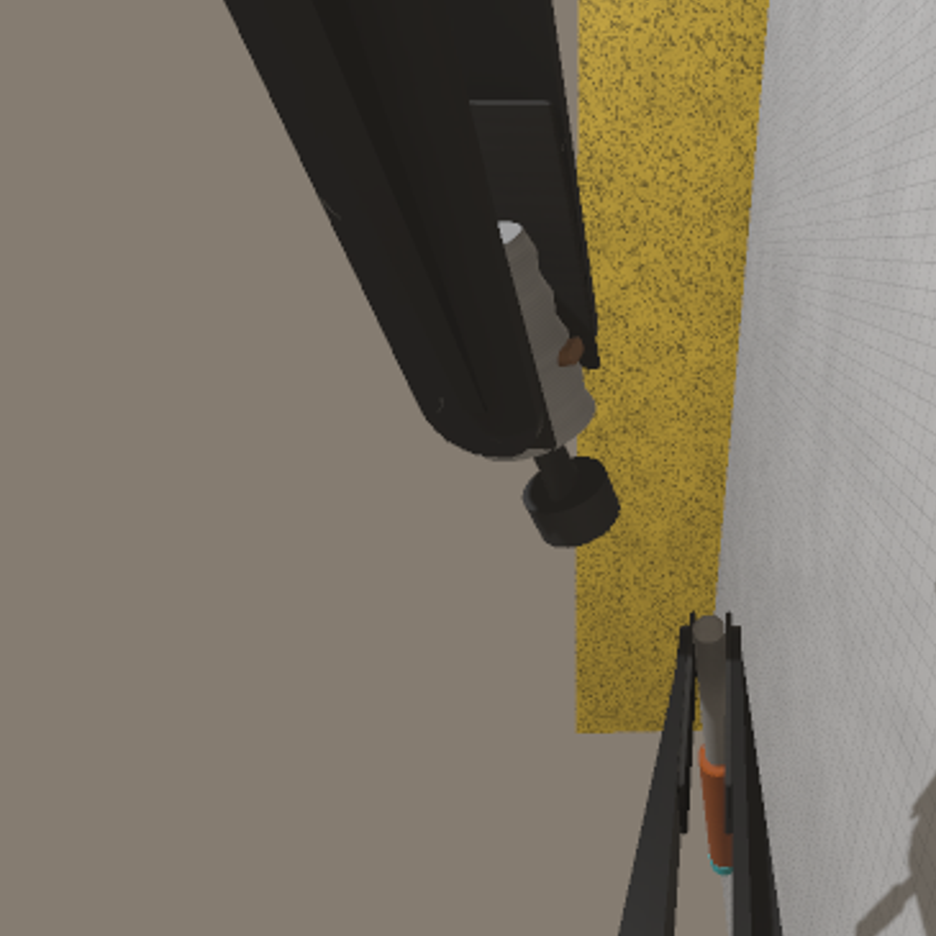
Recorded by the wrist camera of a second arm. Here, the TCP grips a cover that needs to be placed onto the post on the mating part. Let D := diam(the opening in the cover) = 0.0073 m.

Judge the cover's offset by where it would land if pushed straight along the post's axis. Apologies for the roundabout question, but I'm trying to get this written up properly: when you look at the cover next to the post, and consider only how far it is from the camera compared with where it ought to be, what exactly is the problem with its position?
It's too far from the camera

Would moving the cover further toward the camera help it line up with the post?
Yes

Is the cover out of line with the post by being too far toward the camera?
No

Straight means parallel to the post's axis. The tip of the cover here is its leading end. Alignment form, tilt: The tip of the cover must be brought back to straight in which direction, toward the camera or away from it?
The tip must be brought back 5° away from the camera.

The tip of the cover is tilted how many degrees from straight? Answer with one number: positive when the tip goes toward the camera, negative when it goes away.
+5°

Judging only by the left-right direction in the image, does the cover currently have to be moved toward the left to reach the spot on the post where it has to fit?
No

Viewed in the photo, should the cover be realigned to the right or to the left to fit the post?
Right

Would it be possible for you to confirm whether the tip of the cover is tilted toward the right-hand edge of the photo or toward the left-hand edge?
It is tilted toward the right-hand edge.

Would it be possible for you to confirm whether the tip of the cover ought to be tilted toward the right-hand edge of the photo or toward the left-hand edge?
It ought to be tilted toward the left-hand edge.
